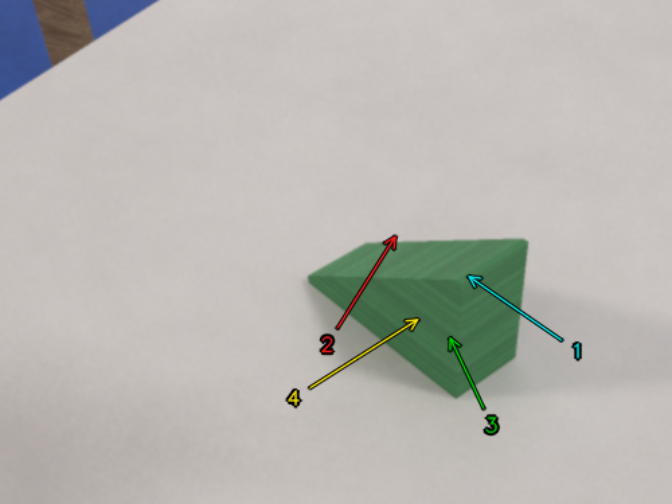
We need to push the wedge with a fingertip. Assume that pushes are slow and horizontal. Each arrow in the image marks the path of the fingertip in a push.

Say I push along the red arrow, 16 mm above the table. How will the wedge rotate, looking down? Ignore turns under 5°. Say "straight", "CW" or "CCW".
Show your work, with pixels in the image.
The push goes from (337, 328) to (395, 237).
In the image, it goes mostly up.
The center of mass is at (430, 298).
The push's line passes left of the center of mass.
Pushing up, left of the center of mass, turns it clockwise.
Answer: CW
